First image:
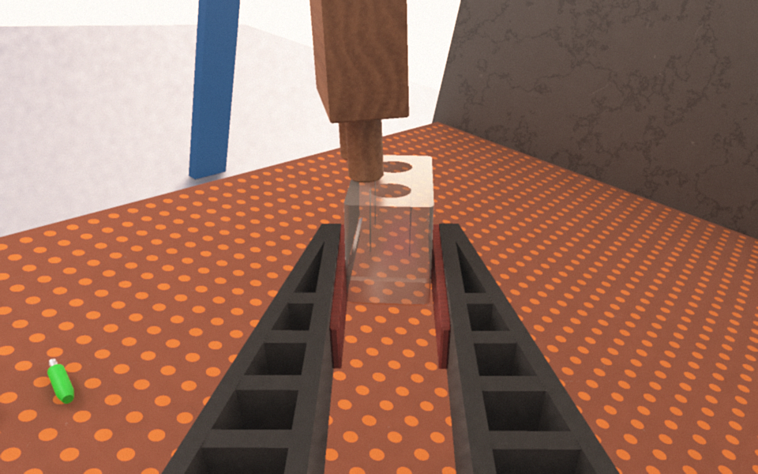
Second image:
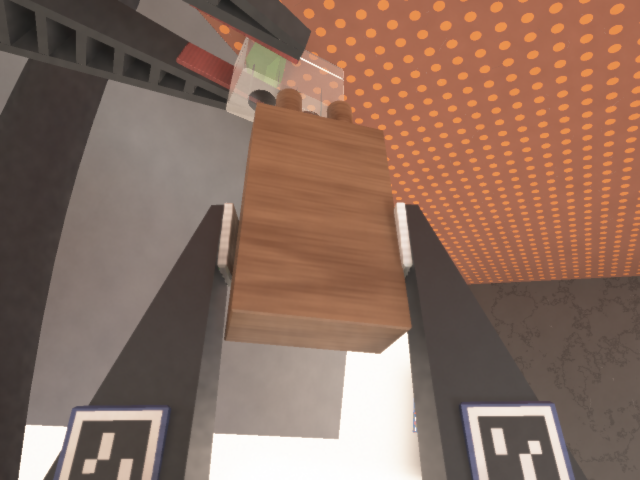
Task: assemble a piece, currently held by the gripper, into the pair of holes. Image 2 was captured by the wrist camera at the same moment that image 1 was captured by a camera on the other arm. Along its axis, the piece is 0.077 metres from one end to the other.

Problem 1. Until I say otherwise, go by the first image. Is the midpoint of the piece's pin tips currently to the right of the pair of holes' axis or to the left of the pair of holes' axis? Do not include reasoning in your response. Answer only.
left
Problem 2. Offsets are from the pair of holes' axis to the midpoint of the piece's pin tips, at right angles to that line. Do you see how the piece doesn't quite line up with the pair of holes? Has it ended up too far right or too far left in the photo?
It's ended up too far left.
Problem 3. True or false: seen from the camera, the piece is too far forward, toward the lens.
False
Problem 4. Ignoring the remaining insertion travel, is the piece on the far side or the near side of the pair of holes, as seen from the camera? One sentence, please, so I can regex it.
It is on the far side.
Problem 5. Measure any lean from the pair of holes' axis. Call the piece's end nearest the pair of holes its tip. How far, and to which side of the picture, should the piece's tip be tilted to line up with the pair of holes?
2° to the left
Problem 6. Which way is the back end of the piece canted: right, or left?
It's canted left.
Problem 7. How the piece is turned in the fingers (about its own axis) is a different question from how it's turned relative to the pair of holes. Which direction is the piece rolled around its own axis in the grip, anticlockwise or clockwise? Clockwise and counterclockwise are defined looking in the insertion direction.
clockwise
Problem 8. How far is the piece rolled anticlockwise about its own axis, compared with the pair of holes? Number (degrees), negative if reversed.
13
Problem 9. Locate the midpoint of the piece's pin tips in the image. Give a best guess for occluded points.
(361, 166)
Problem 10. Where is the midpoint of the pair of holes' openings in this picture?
(392, 178)
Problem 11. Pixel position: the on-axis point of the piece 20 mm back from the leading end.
(356, 82)
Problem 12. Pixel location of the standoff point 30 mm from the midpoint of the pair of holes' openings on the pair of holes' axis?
(393, 42)
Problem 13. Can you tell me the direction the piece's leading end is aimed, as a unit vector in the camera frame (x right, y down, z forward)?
[0.04, 0.91, 0.42]
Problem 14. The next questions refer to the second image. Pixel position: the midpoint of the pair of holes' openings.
(285, 111)
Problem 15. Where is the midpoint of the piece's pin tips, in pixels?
(314, 104)
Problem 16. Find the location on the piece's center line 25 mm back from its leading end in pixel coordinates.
(314, 159)
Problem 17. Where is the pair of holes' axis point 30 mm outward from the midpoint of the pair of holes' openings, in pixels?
(279, 182)
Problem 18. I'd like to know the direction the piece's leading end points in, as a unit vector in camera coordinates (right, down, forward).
[-0.01, -0.82, 0.57]
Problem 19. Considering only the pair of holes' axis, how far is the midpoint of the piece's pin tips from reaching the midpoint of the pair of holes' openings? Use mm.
0 mm
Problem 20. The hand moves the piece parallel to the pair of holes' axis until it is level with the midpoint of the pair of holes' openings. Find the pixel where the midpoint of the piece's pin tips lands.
(314, 103)
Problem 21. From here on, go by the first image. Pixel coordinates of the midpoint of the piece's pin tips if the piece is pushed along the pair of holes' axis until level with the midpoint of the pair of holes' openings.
(361, 168)
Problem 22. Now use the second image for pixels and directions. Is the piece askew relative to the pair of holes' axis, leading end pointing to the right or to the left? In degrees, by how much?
1° left
